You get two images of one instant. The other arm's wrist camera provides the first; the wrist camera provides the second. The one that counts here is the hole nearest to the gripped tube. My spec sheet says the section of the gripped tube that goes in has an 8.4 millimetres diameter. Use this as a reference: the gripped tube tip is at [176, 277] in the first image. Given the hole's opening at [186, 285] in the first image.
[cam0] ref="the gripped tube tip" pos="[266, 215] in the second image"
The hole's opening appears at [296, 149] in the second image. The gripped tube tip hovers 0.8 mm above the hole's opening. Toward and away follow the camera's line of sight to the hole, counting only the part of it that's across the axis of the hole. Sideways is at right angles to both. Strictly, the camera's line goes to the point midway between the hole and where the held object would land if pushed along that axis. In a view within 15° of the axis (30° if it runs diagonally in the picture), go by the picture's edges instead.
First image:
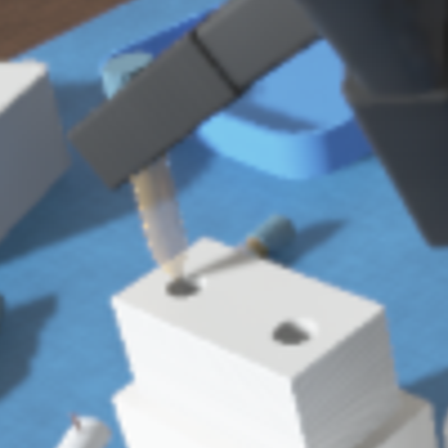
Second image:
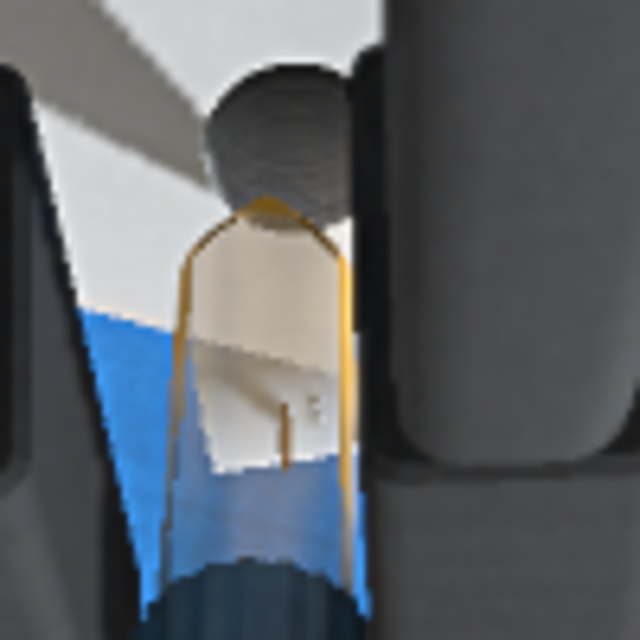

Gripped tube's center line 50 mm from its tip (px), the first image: [127, 69]
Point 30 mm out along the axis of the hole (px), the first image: [156, 164]
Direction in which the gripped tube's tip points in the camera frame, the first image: [0.07, 0.84, 0.54]
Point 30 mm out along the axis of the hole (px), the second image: [291, 481]
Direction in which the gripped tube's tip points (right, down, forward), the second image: [0.04, -0.65, 0.76]
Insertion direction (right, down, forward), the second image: [0.04, -0.65, 0.76]
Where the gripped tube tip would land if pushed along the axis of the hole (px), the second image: [267, 207]
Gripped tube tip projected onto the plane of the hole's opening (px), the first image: [177, 280]
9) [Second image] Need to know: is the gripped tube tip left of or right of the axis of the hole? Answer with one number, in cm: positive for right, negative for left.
-0.14
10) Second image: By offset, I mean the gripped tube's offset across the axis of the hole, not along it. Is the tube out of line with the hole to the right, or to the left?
left
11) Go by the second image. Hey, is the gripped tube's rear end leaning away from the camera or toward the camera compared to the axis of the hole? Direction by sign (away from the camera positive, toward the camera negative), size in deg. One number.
0.0
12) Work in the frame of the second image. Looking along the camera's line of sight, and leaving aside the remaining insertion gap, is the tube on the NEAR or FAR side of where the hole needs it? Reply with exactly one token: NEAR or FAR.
FAR
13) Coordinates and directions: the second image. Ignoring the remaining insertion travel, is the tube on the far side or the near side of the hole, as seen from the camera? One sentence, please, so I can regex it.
It is on the far side.
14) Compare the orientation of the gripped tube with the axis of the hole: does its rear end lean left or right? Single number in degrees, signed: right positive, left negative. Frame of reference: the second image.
0.0
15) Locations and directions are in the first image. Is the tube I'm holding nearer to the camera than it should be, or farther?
It's farther than it should be.
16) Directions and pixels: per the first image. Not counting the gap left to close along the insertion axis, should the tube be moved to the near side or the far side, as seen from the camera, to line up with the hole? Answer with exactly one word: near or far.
near
